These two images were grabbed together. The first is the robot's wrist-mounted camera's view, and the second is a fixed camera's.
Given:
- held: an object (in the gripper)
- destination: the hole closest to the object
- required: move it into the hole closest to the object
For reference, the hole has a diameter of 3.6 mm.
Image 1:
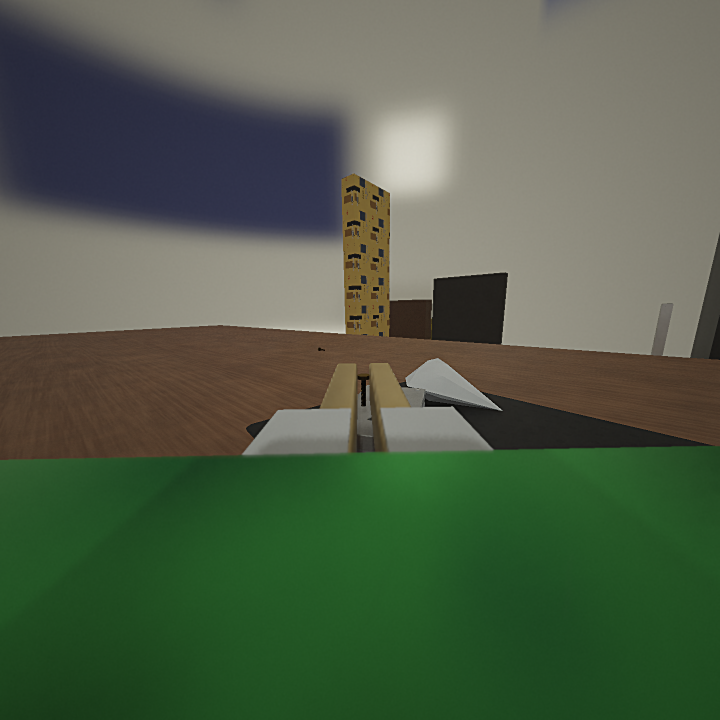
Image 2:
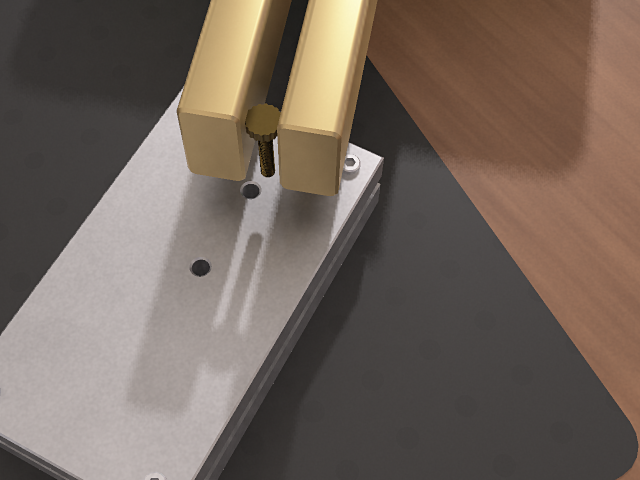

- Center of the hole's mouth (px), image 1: (370, 418)
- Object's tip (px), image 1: (363, 405)
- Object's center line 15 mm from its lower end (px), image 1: (363, 380)
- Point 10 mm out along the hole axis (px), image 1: (370, 402)
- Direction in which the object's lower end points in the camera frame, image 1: [0.00, 0.98, 0.20]
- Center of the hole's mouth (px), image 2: (250, 190)
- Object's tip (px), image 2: (268, 171)
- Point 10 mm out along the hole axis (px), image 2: (248, 164)
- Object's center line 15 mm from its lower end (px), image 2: (264, 129)
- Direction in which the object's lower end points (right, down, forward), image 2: [0.00, 0.47, 0.88]
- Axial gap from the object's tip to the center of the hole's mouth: 8.1 mm
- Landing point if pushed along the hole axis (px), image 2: (269, 192)
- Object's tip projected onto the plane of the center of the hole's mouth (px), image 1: (363, 419)
